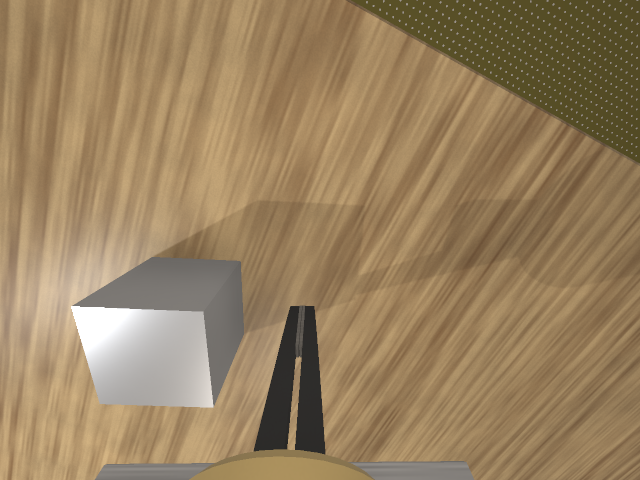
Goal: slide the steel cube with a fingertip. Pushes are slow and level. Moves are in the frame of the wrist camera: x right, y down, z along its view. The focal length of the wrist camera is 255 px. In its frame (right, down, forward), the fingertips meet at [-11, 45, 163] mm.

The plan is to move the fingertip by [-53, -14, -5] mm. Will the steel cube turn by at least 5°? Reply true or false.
true
